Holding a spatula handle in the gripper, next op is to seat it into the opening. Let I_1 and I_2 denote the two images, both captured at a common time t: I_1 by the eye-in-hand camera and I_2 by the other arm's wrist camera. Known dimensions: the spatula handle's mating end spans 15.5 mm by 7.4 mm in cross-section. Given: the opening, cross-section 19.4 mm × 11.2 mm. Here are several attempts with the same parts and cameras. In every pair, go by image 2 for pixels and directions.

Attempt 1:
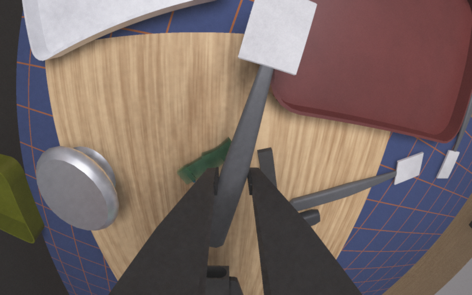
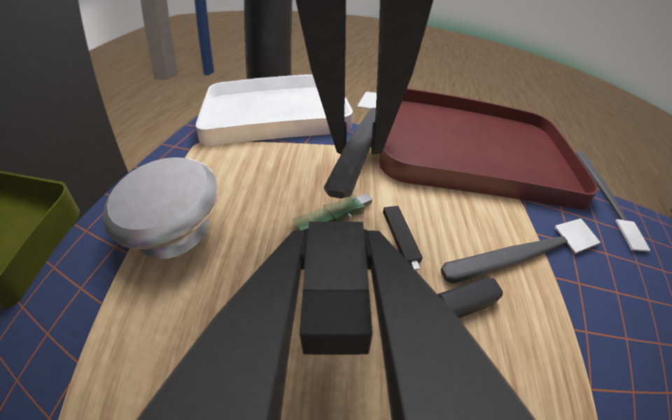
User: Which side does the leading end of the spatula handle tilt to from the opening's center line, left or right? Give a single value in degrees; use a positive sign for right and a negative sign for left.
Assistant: -15

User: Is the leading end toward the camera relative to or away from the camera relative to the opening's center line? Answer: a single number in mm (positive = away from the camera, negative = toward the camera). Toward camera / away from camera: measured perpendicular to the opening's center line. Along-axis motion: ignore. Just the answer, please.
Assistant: 2

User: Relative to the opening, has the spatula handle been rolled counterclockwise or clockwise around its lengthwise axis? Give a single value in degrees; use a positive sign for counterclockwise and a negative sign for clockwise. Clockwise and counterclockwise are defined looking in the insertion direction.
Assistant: 0

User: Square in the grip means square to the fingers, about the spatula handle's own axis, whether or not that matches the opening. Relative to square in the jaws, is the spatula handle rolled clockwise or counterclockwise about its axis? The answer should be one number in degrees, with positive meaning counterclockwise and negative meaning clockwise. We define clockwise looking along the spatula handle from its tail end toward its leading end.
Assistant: 0
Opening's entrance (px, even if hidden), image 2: (335, 233)
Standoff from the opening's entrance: 31 mm

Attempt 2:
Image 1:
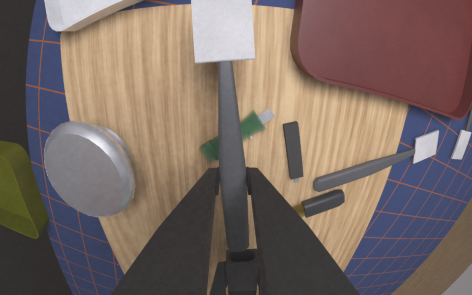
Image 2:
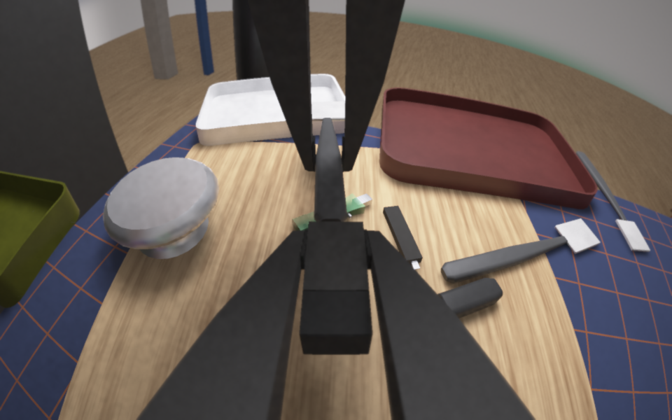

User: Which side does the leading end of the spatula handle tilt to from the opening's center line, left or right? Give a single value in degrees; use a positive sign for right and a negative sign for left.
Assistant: 2

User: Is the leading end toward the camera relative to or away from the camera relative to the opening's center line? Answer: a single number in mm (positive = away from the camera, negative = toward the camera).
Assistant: 0

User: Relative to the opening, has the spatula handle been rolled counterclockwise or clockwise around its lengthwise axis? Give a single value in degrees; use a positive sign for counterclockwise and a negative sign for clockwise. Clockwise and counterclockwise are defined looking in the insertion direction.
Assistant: 0

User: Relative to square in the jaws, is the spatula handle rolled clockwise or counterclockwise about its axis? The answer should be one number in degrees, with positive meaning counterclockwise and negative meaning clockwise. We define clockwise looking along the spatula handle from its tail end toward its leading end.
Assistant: 0
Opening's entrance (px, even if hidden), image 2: (335, 233)
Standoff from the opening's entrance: 7 mm

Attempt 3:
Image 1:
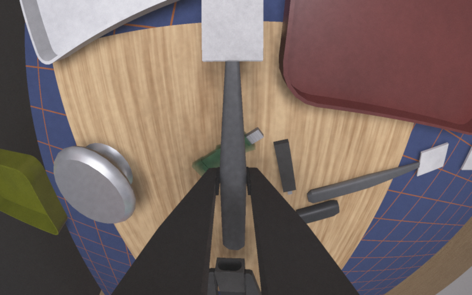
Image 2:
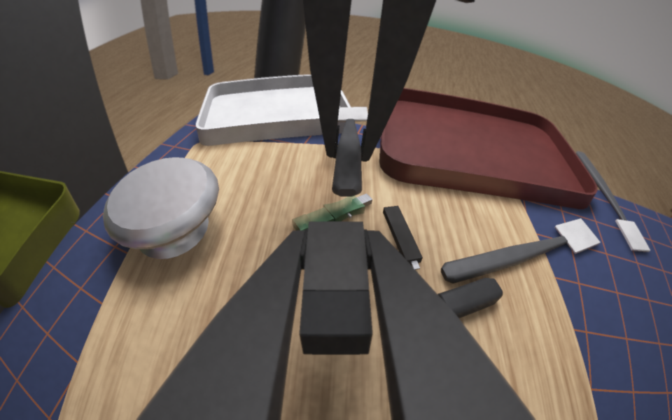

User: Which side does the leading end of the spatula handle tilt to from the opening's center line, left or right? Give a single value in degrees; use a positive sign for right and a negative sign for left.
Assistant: -3

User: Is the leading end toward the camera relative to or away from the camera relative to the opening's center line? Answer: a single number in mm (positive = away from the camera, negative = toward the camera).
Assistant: -2

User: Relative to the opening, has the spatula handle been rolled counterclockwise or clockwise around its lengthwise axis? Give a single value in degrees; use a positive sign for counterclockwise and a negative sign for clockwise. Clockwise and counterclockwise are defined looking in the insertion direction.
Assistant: -3

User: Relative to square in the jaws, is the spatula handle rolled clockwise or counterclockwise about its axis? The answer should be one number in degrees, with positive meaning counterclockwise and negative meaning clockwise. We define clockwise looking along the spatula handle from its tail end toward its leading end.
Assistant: -9
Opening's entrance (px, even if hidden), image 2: (335, 233)
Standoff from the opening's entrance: 27 mm
